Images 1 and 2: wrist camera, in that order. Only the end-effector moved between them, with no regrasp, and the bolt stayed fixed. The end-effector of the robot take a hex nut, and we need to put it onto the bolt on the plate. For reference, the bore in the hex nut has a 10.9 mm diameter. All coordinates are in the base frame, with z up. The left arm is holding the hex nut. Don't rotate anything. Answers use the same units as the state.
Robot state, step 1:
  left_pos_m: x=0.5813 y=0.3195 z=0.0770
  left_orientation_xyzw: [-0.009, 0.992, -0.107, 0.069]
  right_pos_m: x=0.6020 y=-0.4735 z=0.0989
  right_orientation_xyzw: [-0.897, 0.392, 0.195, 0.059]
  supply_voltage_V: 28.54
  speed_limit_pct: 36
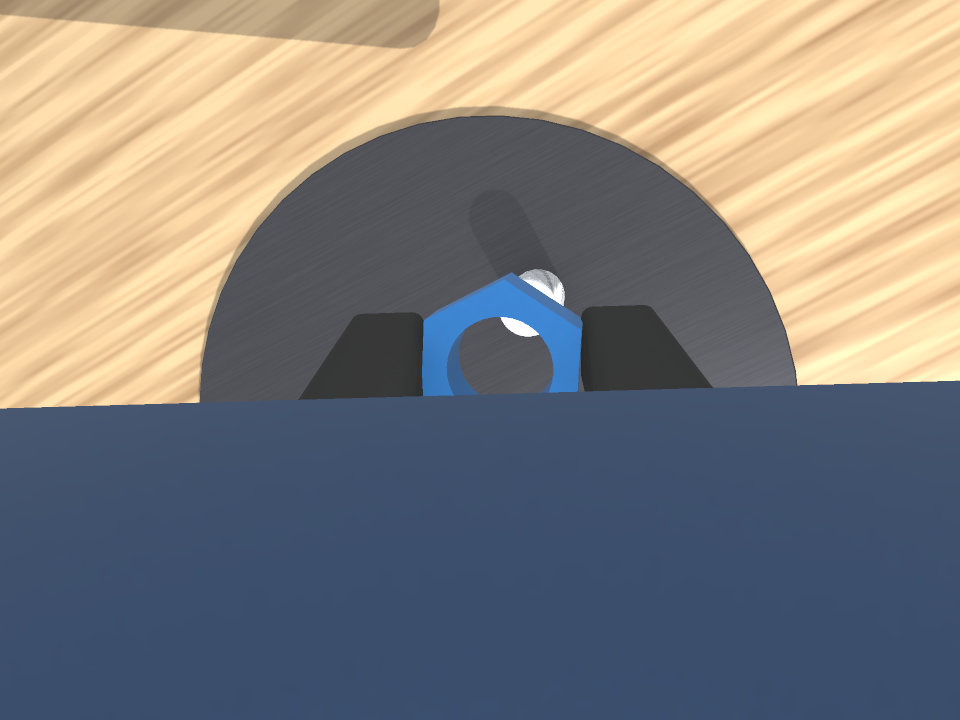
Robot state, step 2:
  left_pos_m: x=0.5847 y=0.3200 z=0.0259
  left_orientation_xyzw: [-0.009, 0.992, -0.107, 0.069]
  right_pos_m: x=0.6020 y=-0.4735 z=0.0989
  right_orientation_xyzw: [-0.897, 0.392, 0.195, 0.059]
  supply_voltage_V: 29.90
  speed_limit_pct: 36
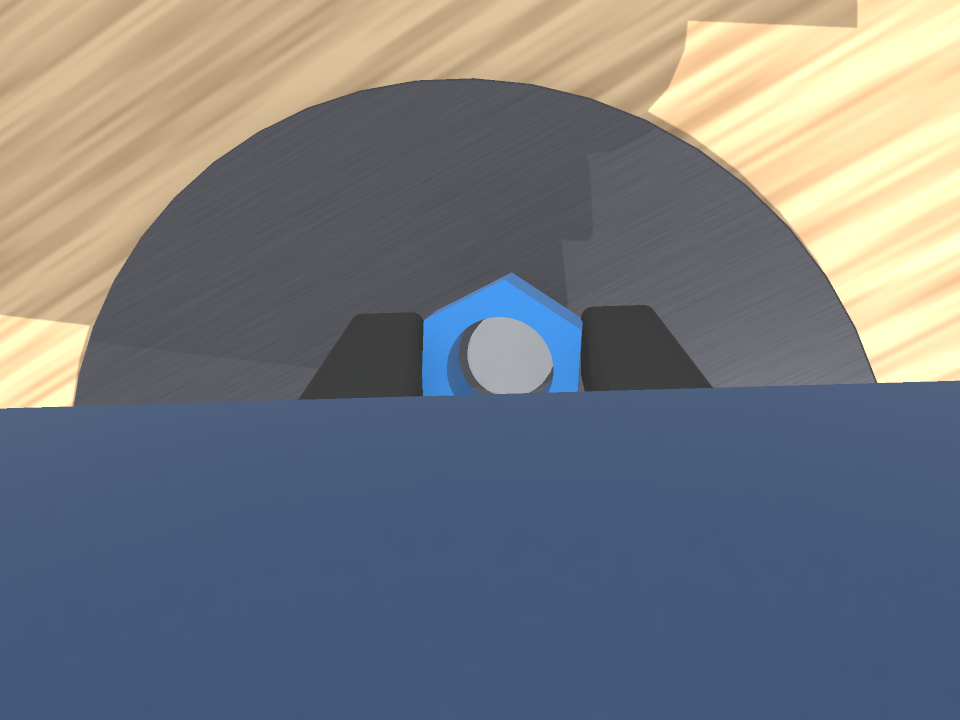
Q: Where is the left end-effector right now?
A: x=0.5847 y=0.3200 z=0.0259

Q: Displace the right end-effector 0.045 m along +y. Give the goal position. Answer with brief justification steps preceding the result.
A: Now at x=0.6020 y=-0.4735 z=0.0989
Move by x=0.0000 y=0.0450 z=0.0000
x: 0.6020 + 0.0000 = 0.6020
y: -0.4735 + 0.0450 = -0.4285
z: 0.0989 + 0.0000 = 0.0989
So: x=0.6020 y=-0.4285 z=0.0989

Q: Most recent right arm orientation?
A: [-0.897, 0.392, 0.195, 0.059]
